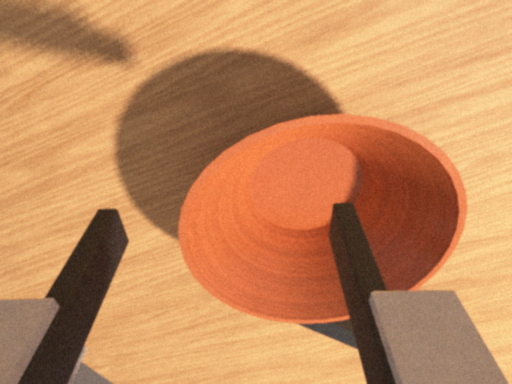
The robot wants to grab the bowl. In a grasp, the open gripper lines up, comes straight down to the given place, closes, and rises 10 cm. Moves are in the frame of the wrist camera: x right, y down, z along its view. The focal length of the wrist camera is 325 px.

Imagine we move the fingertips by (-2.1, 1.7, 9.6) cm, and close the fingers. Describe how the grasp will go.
It swings in the fingers, since they grip too far from its center of mass.

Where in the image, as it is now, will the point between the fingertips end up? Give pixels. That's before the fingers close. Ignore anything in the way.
(206, 235)

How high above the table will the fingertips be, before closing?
3.4 cm

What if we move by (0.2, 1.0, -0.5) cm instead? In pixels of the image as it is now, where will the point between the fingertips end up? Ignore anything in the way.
(231, 258)
